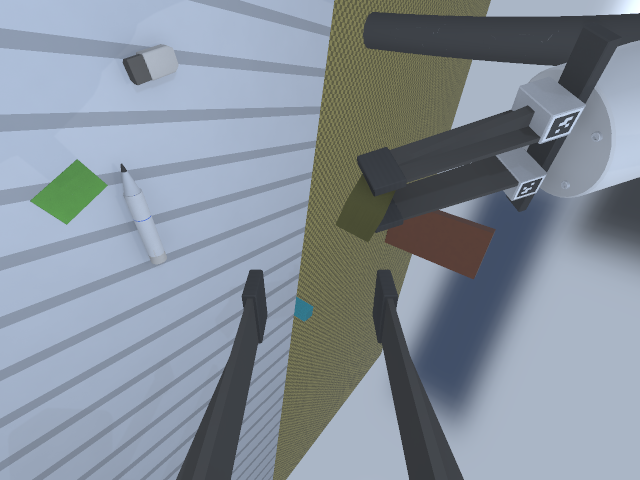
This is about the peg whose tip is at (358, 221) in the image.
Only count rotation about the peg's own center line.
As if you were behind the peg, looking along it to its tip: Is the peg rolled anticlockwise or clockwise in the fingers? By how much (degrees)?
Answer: anticlockwise, 20.5 degrees
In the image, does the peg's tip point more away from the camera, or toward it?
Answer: toward
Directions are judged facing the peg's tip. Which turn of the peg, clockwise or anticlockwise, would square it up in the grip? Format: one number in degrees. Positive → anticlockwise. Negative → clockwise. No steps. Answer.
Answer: 20.5
